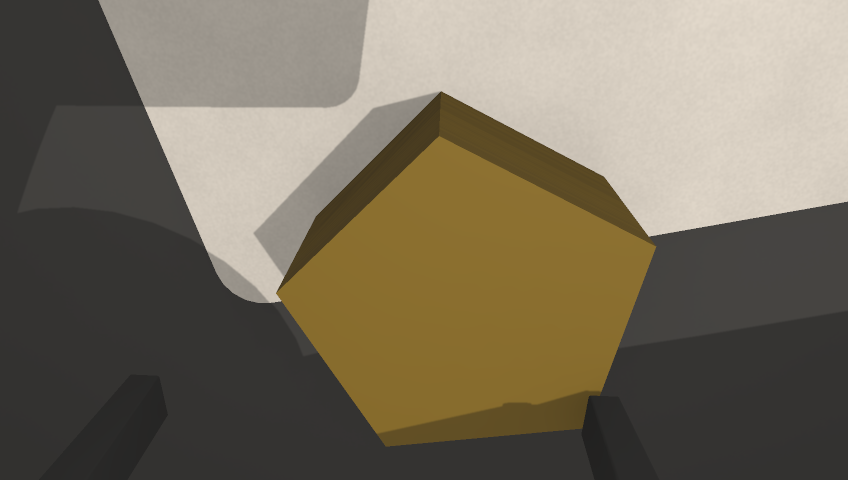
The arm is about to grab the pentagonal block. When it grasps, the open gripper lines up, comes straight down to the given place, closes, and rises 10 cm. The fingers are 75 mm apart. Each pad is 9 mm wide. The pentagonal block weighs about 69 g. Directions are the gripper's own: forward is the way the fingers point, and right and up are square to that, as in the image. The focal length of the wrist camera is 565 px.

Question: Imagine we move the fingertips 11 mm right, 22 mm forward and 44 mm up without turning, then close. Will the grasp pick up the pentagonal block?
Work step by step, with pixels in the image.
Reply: Open fingertips: (237, 123) and (660, 138)
Their height above the table: 12 mm
Way in: clear.
The fingers overlap it by 20 mm from their tips.
They only catch its edge, so the first finger pushes it aside.
Answer: No.

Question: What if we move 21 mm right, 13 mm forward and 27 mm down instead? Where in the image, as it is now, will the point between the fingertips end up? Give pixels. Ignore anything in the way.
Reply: (477, 464)
